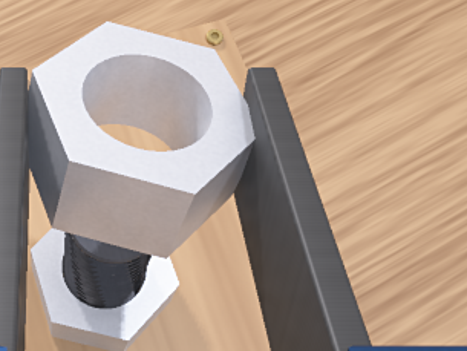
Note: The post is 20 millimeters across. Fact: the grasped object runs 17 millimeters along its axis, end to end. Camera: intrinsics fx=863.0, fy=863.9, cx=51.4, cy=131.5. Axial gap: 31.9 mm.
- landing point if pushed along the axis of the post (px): (112, 229)

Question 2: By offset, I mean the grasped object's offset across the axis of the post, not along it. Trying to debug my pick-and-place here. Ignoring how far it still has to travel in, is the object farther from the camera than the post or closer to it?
Closer

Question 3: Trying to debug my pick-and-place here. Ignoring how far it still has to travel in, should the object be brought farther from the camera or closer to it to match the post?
Farther
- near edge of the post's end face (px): (105, 258)
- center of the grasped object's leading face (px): (124, 169)

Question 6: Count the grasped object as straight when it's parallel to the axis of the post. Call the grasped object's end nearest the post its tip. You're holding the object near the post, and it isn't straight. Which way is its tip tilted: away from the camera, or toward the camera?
toward

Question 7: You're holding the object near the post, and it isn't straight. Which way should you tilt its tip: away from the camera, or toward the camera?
away
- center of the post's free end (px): (114, 216)
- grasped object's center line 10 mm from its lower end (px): (137, 130)

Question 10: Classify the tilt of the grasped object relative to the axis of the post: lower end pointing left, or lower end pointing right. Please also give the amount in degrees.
5 degrees left

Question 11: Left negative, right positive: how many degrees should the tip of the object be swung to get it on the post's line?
5°
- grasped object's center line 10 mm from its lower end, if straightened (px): (129, 145)
